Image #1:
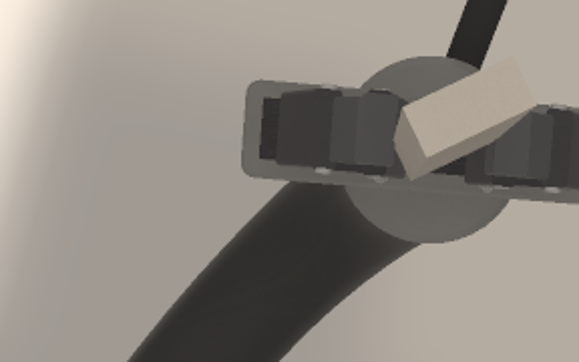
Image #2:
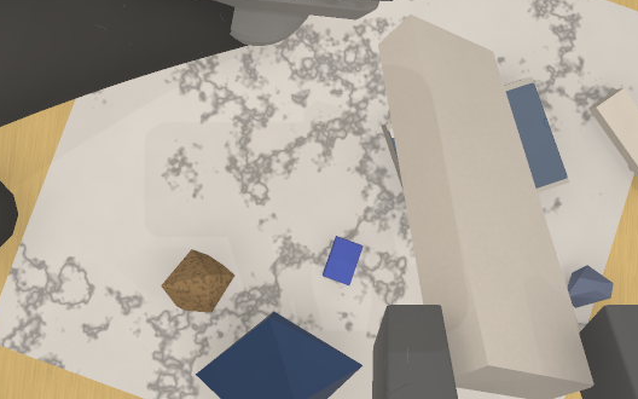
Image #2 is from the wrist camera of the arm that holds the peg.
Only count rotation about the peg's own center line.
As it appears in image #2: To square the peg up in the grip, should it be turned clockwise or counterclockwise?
counterclockwise
